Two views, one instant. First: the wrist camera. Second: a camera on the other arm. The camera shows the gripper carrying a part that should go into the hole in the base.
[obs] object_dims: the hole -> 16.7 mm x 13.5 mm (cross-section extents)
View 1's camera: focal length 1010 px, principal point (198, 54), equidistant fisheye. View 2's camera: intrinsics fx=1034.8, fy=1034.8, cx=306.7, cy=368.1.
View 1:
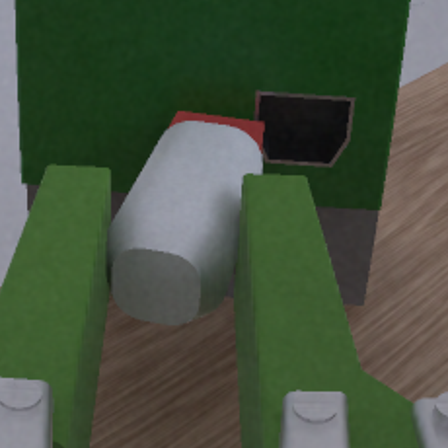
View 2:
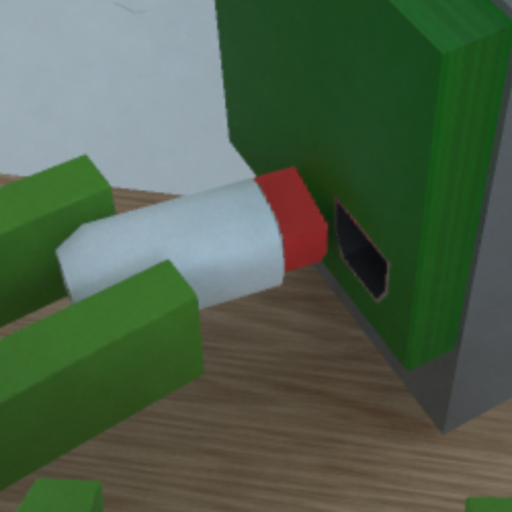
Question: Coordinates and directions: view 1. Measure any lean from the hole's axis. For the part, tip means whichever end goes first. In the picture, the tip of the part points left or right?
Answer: right

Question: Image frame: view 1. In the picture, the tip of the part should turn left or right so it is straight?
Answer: left
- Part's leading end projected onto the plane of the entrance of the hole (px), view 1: (219, 143)
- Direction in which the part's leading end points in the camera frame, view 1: [0.21, -0.35, 0.91]
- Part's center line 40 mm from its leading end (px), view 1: (168, 260)
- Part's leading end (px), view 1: (219, 147)

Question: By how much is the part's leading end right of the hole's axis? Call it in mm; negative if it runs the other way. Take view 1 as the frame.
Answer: -15.4

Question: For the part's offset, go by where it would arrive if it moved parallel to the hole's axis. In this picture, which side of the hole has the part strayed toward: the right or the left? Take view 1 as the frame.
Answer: It has strayed toward the left.
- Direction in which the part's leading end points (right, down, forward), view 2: [0.93, -0.30, 0.23]
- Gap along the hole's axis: 1.5 mm
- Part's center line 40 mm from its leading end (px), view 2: (108, 277)

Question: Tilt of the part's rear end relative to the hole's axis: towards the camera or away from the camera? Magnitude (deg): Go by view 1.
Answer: Towards, 2.7°

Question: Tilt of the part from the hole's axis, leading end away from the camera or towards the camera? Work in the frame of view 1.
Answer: Away
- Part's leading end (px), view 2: (310, 218)

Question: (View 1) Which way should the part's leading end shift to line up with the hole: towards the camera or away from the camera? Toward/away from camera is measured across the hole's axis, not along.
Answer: Towards

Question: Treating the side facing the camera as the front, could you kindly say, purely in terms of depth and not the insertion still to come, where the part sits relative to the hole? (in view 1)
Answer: Behind it
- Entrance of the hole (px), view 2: (360, 255)
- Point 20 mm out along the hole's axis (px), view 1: (304, 185)
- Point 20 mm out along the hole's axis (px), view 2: (264, 300)
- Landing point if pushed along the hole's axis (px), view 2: (317, 215)
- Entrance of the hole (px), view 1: (302, 130)
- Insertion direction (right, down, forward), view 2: [0.86, -0.43, 0.27]

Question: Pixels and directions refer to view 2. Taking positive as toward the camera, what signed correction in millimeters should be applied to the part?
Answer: +12.1 mm

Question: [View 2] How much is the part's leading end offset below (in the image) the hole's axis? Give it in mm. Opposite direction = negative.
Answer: -10.1

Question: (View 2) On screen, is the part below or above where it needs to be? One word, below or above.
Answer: above
